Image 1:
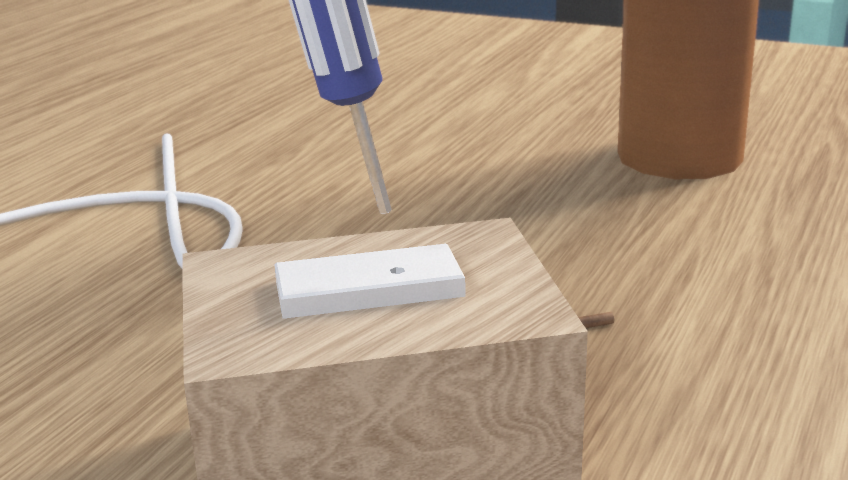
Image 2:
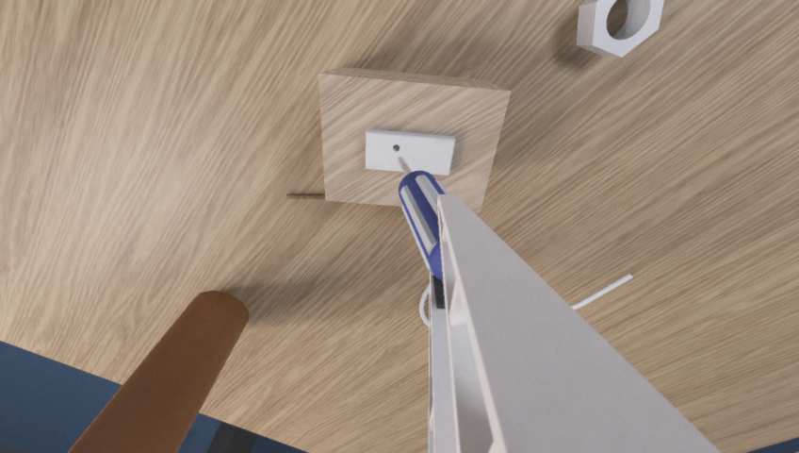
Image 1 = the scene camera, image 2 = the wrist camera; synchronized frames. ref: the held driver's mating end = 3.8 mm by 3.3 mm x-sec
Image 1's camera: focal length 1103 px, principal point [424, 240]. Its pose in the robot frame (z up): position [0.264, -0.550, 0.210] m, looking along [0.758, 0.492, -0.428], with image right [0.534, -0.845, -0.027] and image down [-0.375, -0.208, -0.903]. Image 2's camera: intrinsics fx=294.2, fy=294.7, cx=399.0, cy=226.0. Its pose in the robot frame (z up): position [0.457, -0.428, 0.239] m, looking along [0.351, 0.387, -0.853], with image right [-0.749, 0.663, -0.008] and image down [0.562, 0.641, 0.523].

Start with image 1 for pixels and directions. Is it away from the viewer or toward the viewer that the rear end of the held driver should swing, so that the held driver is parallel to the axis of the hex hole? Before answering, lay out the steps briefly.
If it were straight, the held driver would be seen about 66° from end-on
It's seen about 65° from end-on
Its rear end leans 66 - 65 = 1° toward the viewer, so its tip points away from the viewer
Final answer: Away
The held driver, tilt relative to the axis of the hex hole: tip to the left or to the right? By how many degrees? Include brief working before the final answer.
Tip at [385, 211]
50 mm back along its center line: [337, 39]
If it were straight, that would be at [377, 32]
The difference has a component of 39.7 px to the left
At about 3.93 px/mm, that's 39.7 / 3.93 = 10.1 mm
Its rear end leans asin(10.1 / 50) = 12° that way, so its tip points to the right
Final answer: 12 degrees right
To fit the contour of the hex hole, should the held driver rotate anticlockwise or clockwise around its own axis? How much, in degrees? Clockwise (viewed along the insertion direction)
Unclear from this view: probably between 21 degrees clockwise and 13 degrees anticlockwise. A closer look or another angle would help.
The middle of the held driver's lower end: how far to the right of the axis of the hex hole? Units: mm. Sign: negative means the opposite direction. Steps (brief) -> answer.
Tip at [385, 211], hex hole at [397, 270]
Gap along the axis ≈ 18.4 mm
Pushed straight in, it lands at [388, 271]
Its miss has a component of 9.0 px to the left
Scale that way ≈ 3.55 px/mm
Offset = 9.0 / 3.55 = 2.5 mm
Final answer: -2.5
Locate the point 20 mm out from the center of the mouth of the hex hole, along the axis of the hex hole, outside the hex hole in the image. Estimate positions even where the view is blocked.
[394, 205]
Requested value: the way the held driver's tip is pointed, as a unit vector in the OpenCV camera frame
[0.23, 0.86, 0.45]
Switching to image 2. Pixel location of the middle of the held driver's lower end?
[400, 159]
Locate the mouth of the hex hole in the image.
[396, 148]
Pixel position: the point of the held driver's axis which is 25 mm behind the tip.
[411, 178]
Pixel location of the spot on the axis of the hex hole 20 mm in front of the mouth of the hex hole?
[395, 159]
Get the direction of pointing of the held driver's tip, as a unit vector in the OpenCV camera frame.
[-0.20, -0.53, 0.83]
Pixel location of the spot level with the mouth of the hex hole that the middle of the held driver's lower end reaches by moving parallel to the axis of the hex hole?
[400, 149]
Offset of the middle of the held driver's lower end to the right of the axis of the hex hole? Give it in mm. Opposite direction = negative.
2.5
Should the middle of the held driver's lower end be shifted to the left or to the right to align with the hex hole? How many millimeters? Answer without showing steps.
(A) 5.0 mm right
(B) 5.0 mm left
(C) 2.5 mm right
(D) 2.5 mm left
D
